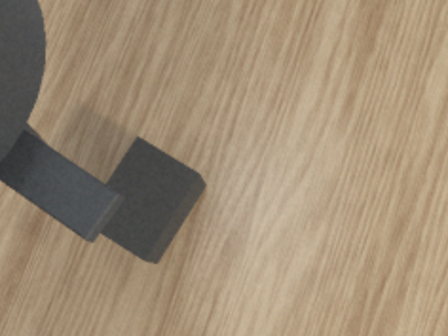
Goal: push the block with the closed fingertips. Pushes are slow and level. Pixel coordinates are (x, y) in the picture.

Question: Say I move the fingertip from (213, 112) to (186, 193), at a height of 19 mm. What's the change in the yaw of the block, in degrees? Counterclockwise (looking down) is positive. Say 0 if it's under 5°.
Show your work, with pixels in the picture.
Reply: In the picture, it goes mostly down.
The center of mass is at (147, 202).
The push's line passes right of the center of mass.
Pushing down, right of the center of mass, turns it clockwise.
Answer: -15
